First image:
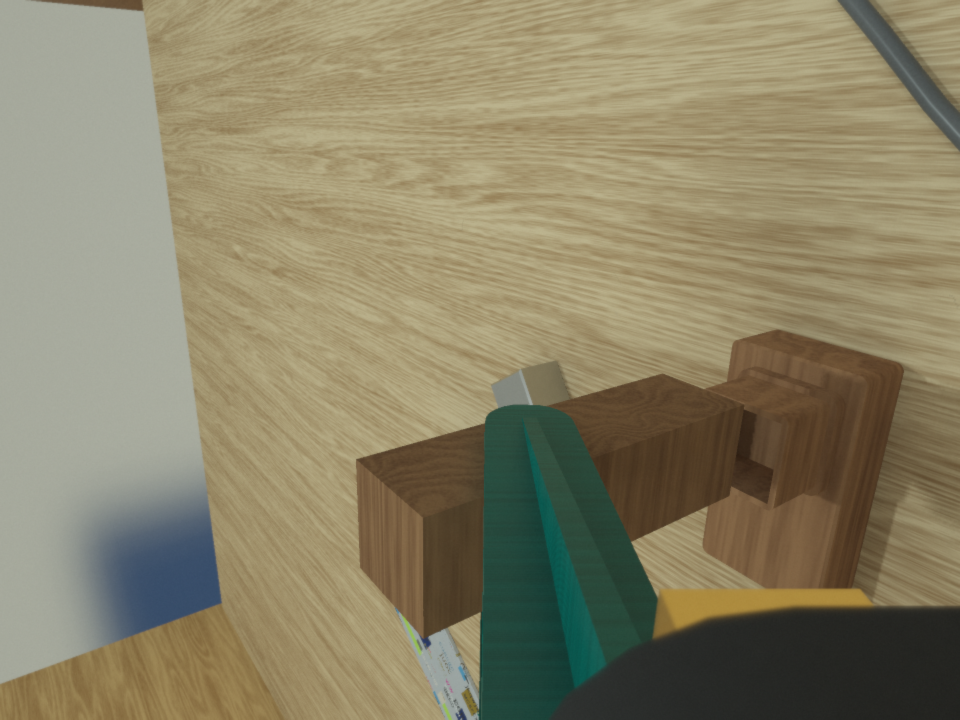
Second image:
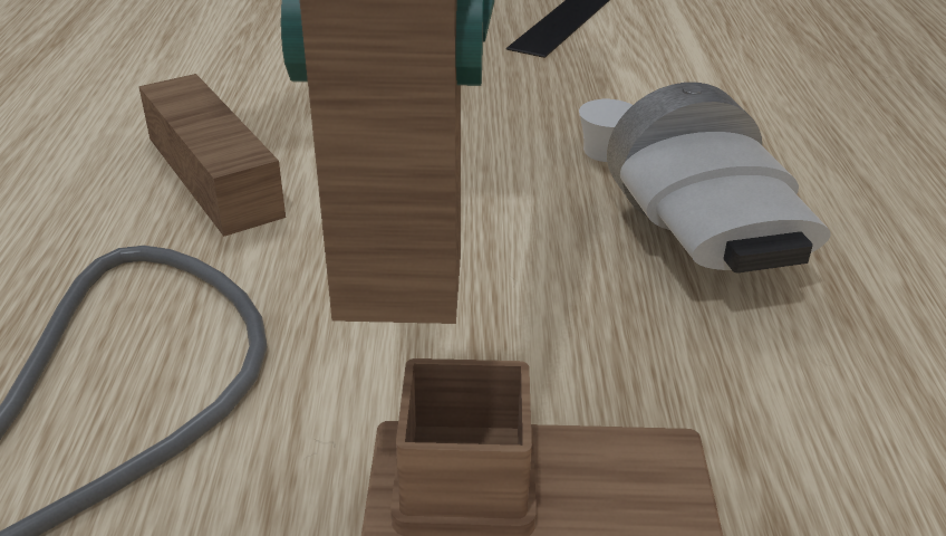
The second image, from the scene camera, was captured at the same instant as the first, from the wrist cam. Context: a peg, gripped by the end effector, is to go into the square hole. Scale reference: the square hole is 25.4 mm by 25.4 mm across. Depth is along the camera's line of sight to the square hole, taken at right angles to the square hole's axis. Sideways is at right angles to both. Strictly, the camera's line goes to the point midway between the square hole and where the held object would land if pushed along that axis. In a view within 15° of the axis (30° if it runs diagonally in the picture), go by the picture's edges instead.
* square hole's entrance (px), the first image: (735, 447)
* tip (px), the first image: (695, 432)
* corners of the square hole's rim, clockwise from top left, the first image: (705, 394), (782, 424), (767, 504), (695, 468)
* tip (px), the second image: (399, 285)
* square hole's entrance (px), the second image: (465, 402)
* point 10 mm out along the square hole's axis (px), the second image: (465, 369)
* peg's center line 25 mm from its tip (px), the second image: (394, 183)
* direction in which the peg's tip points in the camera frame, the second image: [-0.01, 0.81, 0.58]
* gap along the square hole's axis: 29 mm
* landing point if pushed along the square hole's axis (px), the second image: (403, 384)
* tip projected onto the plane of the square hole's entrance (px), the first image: (759, 409)
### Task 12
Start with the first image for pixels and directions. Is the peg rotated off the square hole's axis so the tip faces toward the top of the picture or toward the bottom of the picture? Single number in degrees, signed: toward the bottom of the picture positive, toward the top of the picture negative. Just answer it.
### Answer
0
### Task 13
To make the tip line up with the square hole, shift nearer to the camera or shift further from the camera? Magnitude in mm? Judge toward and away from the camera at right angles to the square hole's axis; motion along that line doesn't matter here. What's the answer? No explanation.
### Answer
13 mm further
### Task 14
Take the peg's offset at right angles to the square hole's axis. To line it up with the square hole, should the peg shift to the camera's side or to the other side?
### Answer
the other side
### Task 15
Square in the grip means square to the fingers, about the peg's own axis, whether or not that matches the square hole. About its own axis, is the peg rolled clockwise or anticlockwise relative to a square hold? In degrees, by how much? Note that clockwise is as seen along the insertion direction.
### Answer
0°
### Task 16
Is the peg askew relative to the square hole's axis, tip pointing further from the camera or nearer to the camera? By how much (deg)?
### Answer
0°
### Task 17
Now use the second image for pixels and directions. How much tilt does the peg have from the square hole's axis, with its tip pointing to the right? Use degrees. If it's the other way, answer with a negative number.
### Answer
0
